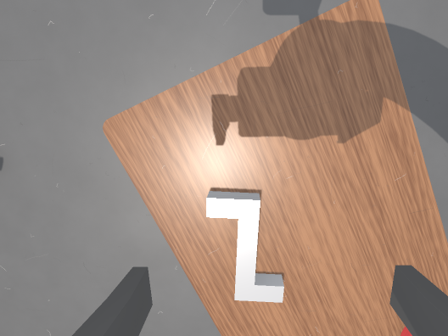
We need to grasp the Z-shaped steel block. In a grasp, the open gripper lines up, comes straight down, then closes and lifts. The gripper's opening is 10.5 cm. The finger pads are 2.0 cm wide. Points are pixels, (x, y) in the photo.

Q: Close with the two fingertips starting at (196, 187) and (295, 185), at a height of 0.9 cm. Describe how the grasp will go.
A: It slips out as the fingers close.
